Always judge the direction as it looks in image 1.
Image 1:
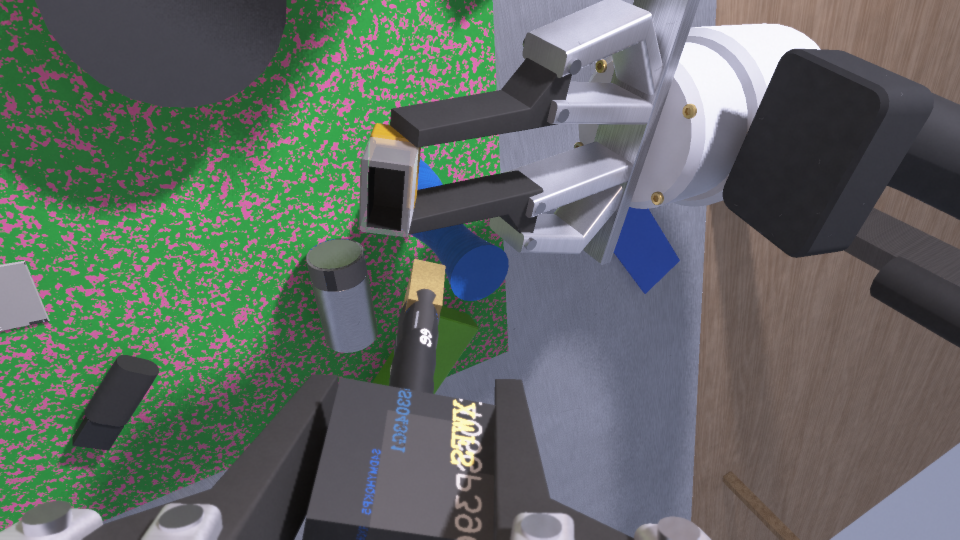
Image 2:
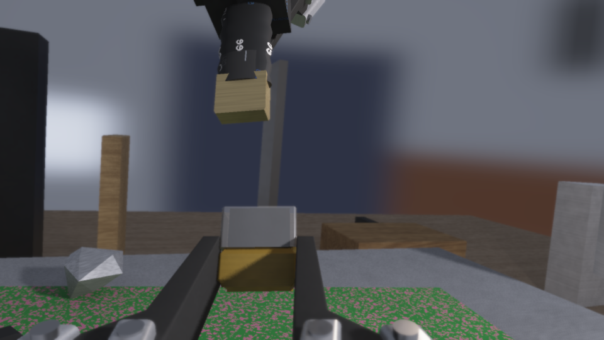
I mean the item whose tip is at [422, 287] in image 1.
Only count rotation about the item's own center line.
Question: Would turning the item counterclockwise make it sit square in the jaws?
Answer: yes
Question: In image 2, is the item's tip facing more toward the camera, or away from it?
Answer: toward
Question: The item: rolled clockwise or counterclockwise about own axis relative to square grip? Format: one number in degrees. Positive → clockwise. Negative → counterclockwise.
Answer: 14.6
